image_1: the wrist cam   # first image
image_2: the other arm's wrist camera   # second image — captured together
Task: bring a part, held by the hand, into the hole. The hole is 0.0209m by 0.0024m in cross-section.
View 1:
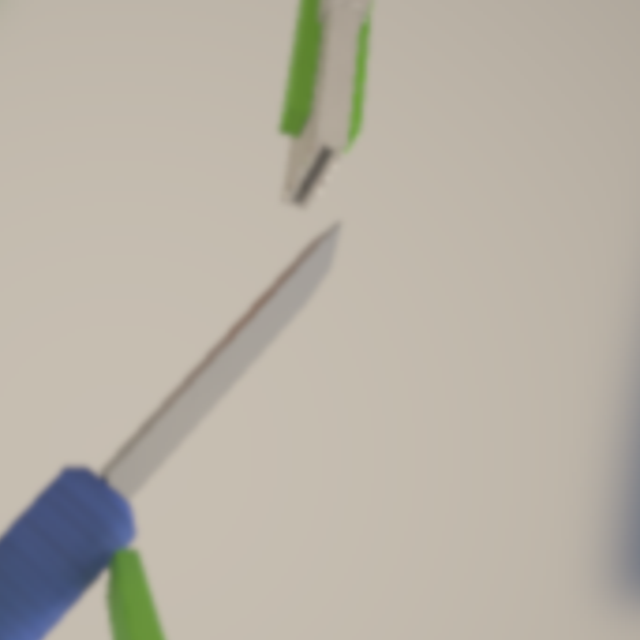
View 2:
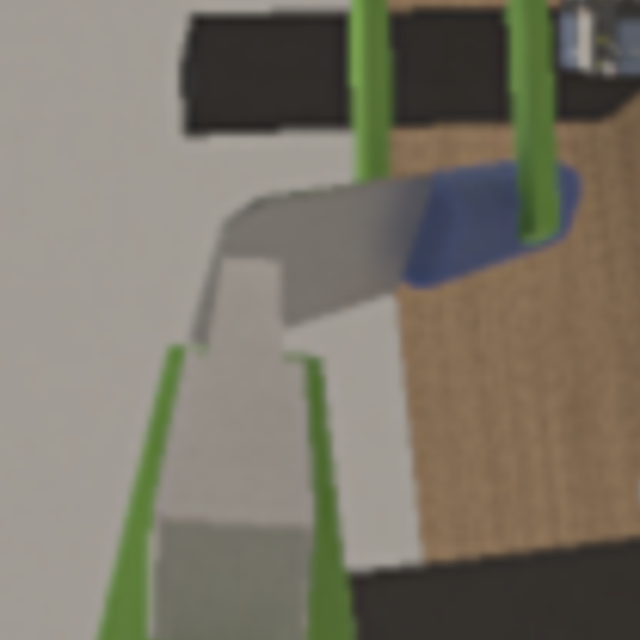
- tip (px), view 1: (334, 246)
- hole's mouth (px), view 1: (311, 177)
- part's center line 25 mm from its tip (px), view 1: (252, 336)
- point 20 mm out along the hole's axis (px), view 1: (299, 261)
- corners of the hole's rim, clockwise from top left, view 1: (322, 146), (334, 150), (302, 204), (291, 201)
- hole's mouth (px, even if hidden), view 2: (243, 369)
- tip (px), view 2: (206, 283)
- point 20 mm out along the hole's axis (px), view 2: (247, 318)
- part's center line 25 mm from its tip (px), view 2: (303, 259)
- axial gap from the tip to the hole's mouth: 17.4 mm
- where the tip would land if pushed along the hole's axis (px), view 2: (198, 324)
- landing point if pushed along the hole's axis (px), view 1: (343, 172)
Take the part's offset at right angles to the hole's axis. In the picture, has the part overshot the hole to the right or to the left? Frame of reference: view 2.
It has overshot to the left.
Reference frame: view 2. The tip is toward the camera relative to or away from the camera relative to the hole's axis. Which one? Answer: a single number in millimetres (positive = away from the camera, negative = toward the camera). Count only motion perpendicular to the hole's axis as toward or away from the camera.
-4.3
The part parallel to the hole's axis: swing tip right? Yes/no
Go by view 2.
yes
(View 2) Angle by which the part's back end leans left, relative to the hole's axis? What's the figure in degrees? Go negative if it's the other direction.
-29
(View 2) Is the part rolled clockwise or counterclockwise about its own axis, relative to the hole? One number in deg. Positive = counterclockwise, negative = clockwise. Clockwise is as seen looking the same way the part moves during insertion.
13
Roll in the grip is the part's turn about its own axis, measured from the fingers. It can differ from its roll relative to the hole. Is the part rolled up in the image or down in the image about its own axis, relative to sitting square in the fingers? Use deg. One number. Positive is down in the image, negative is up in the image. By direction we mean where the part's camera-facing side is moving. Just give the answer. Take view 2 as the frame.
15
